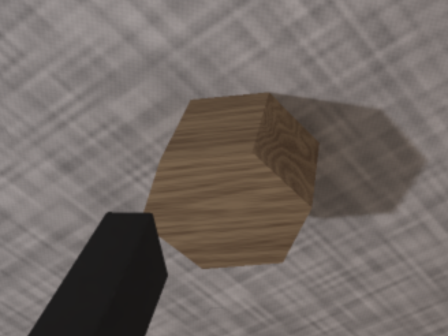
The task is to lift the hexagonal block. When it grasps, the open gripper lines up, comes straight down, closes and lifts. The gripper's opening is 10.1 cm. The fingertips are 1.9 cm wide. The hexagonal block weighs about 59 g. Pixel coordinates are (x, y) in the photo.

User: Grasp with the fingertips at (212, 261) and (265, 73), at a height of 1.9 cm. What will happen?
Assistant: It's held firmly, and lifts cleanly.
